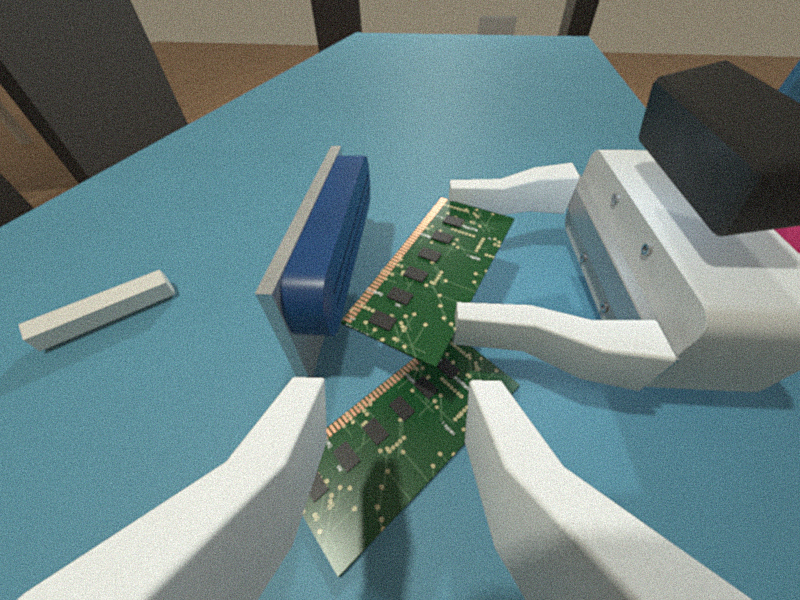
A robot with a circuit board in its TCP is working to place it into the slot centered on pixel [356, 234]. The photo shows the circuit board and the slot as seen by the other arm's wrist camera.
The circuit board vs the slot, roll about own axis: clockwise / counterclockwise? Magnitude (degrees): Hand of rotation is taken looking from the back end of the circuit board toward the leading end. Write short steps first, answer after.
Across its leading end, its midline runs from (343, 318) to (439, 200)
Matched to the slot, that would run from (343, 314) to (438, 204)
So it's rolled about 3° counterclockwise
Answer: Counterclockwise, 3°

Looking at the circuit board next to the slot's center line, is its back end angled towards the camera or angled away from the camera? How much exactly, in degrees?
Towards, 19°
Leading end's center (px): (399, 249)
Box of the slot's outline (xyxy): [337, 186, 368, 304]
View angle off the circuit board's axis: 68°
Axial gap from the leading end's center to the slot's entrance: 22.2 mm
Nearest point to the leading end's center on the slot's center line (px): (400, 235)
